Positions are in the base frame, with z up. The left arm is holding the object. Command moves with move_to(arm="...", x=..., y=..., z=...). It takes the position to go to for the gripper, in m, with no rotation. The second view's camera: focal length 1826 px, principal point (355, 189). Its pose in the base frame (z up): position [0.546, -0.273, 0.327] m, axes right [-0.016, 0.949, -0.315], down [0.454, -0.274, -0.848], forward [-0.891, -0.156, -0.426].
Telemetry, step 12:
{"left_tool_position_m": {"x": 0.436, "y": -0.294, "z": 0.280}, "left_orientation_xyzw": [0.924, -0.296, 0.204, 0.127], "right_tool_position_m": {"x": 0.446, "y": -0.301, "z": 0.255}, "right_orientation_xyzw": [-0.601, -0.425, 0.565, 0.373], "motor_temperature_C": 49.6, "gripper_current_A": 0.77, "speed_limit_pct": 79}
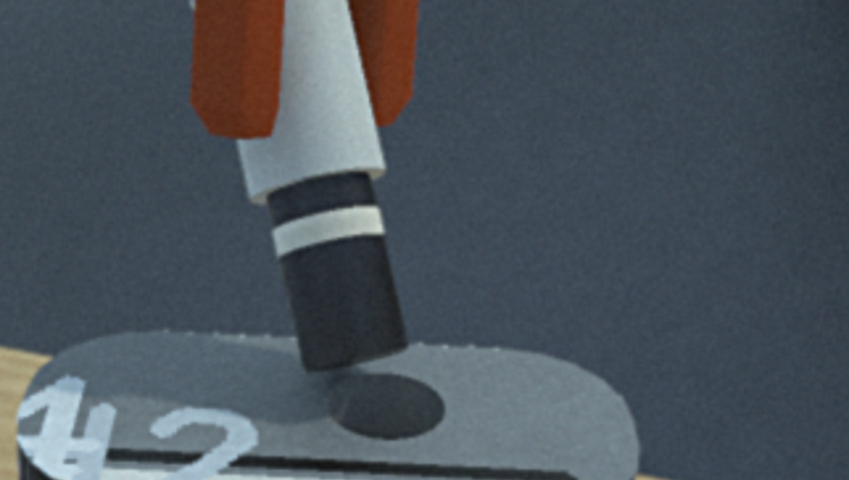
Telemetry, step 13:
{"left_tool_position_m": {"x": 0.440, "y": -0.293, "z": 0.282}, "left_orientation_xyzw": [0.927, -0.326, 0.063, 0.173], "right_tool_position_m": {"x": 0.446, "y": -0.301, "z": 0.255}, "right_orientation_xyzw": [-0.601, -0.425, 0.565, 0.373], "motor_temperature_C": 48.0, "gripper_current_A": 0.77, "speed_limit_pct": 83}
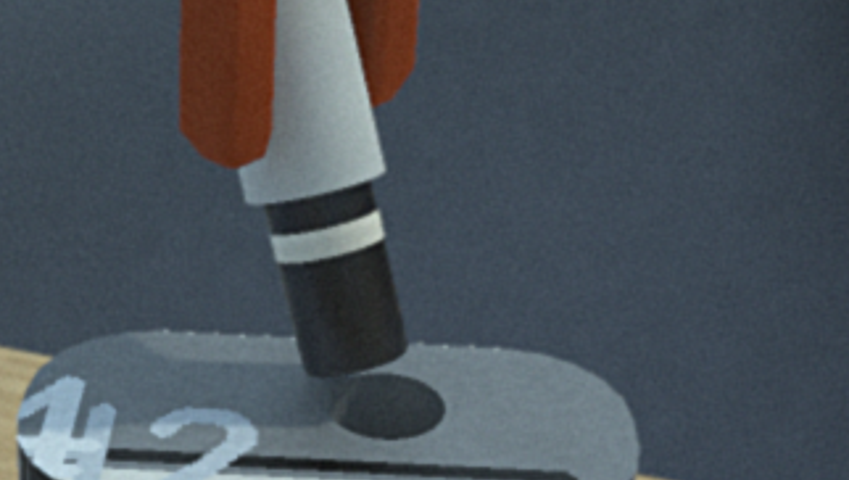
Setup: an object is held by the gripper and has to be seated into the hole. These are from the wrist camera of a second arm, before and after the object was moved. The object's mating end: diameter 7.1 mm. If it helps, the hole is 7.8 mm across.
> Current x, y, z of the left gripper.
{"x": 0.440, "y": -0.293, "z": 0.282}

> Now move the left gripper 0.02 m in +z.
move_to(arm="left", x=0.440, y=-0.293, z=0.302)

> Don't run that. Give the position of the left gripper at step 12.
{"x": 0.436, "y": -0.294, "z": 0.280}
